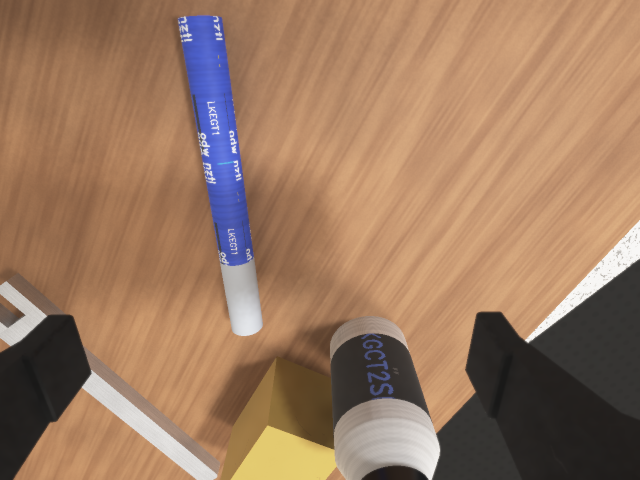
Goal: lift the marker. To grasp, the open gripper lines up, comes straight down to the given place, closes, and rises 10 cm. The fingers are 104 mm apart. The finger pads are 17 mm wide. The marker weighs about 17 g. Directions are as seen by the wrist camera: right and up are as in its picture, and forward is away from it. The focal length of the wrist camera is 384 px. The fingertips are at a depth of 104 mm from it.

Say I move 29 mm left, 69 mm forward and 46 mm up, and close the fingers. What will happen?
It's held firmly, and lifts cleanly.
